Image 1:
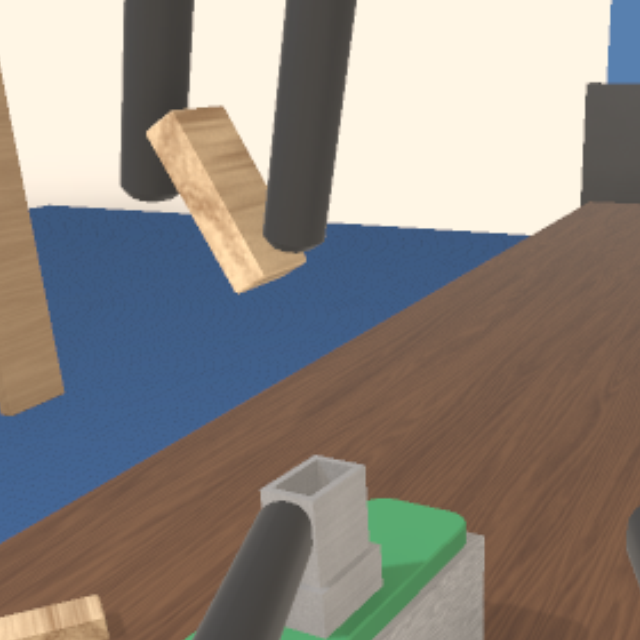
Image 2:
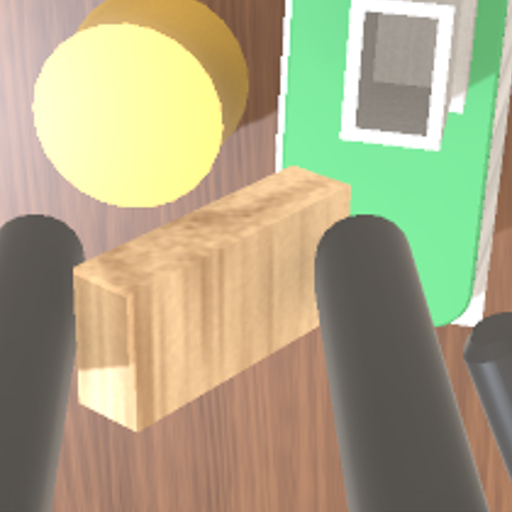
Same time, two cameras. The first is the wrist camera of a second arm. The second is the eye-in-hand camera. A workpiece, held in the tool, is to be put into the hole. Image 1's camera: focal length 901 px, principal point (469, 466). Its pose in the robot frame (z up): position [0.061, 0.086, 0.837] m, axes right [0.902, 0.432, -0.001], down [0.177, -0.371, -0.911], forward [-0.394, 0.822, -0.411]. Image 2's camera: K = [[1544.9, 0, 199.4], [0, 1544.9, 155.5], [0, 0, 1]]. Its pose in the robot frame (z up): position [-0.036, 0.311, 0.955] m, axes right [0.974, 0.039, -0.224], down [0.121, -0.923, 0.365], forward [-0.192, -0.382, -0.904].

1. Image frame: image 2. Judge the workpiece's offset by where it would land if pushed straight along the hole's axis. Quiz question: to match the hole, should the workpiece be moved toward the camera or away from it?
Toward it
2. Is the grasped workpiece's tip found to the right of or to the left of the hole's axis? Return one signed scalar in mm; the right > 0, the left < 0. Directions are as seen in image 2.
-1.9
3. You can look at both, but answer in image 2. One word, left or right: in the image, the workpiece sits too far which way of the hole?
left
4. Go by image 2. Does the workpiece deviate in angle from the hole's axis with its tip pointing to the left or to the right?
Right
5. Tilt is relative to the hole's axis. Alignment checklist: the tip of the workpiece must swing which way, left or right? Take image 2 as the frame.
left
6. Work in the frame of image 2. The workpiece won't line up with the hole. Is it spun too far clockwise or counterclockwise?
It's spun 2.3° too far counterclockwise.
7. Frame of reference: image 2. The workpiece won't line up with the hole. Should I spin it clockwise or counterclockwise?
Spin it 2.3° clockwise.
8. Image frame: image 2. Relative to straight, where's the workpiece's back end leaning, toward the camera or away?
It's leaning away from the camera.
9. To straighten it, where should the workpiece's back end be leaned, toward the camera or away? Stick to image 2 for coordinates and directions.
It should be leaned toward the camera.
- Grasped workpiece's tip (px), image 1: (273, 277)
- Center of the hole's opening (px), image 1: (314, 477)
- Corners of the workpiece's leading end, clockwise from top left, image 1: (239, 293), (264, 277), (305, 262), (281, 277)
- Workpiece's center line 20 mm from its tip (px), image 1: (223, 187)
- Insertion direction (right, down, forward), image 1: [0.00, 0.91, 0.41]
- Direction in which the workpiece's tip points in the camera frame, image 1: [0.46, 0.87, 0.19]
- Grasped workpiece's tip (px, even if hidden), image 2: (322, 236)
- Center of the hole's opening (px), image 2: (396, 74)
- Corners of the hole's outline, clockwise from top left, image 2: (364, 10), (438, 18), (426, 136), (354, 128)
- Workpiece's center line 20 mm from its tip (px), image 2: (203, 298)
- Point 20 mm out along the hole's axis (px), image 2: (379, 123)
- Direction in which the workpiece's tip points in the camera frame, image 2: [0.68, -0.29, 0.68]
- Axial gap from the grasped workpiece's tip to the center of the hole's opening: 46.4 mm
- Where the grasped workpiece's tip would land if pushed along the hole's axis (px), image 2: (372, 101)
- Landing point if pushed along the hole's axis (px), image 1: (291, 481)
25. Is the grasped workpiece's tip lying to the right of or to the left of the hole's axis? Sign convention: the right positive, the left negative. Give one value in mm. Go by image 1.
-5.0
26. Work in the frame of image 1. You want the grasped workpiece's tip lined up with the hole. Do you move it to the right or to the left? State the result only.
Right
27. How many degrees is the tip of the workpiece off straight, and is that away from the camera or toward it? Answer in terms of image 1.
17.2°, toward the camera
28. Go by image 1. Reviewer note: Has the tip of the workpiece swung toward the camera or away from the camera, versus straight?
The tip has swung 17.2° toward the camera.
